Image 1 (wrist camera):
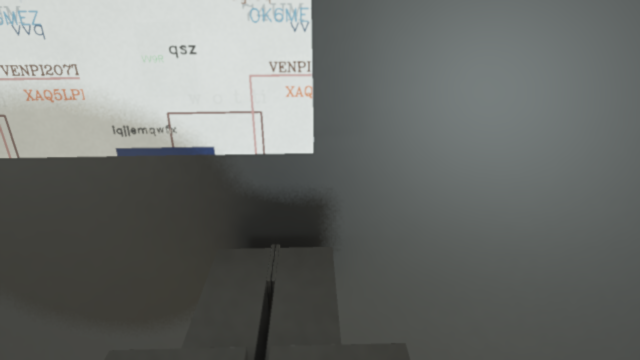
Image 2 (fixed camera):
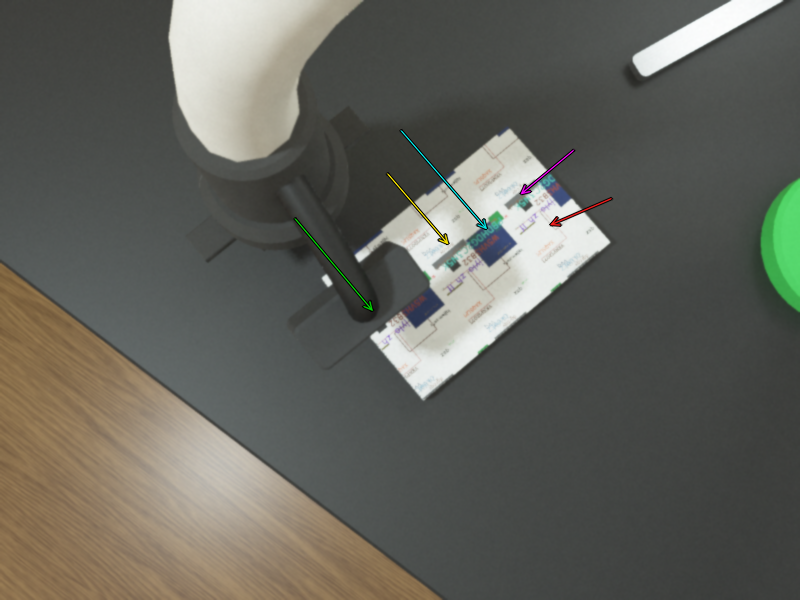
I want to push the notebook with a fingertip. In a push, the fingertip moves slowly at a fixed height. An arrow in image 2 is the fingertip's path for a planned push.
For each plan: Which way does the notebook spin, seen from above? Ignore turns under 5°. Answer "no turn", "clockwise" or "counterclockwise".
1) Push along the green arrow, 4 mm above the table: counterclockwise
